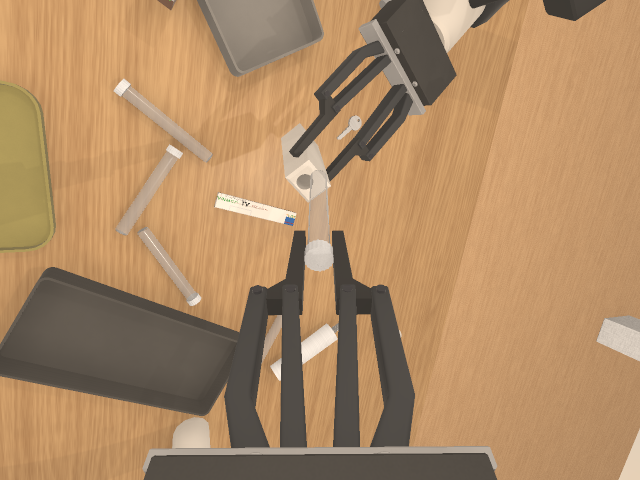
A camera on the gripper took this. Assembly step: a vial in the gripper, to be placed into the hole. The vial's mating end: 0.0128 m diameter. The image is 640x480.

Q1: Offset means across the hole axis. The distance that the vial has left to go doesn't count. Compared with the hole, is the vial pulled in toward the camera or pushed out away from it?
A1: Pulled in
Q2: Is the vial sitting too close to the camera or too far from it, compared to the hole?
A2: Too close
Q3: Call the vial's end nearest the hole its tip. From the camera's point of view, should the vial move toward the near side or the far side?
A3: Toward the far side.
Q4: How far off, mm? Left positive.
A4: -11.4 mm
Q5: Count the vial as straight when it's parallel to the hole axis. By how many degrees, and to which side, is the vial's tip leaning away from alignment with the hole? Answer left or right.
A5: 6 degrees, right
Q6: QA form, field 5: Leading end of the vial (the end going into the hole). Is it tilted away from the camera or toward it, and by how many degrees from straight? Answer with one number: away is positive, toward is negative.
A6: 3°
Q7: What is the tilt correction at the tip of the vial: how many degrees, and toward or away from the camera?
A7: 3° toward the camera
